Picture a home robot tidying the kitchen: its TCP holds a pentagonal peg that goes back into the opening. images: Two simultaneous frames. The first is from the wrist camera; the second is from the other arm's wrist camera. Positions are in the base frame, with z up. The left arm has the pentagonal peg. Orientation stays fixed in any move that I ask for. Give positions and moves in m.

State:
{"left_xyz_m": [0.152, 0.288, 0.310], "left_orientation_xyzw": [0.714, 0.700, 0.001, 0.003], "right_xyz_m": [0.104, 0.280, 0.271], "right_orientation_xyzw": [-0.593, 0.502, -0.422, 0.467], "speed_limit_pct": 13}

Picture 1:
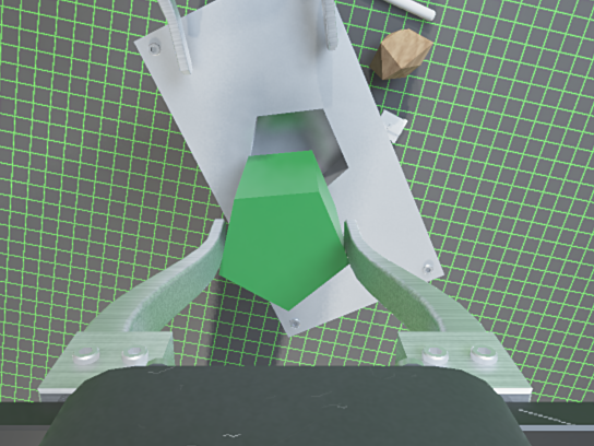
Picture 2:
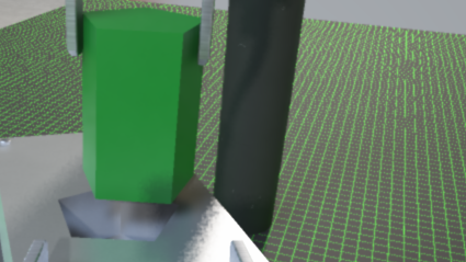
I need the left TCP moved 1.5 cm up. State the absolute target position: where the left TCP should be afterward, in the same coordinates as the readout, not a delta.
[0.152, 0.288, 0.325]
